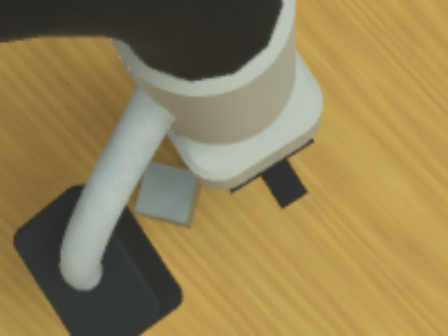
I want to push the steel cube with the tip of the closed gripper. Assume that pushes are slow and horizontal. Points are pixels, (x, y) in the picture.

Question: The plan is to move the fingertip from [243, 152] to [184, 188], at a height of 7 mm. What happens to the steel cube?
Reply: It slides along with almost no turn.
